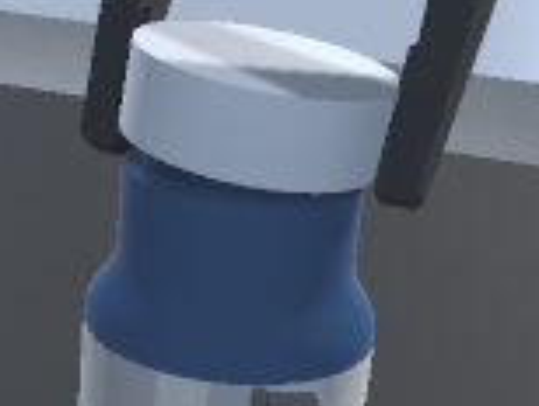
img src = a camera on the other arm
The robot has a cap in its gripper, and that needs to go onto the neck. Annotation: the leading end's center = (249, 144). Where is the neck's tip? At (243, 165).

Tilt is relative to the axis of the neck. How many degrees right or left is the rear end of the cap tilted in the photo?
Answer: 6° right.

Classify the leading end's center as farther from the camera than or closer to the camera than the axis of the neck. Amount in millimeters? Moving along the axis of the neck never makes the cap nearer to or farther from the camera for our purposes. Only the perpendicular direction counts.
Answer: Unclear from this view: somewhere between 4.0 mm closer and 8.0 mm farther. I'd look again from closer, or from another side.
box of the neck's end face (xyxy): [126, 134, 361, 200]
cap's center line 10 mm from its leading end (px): (258, 98)
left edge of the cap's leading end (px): (119, 119)
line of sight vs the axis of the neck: 75 degrees
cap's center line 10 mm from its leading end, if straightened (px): (254, 97)
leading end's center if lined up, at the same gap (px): (245, 146)
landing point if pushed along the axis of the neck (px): (247, 162)
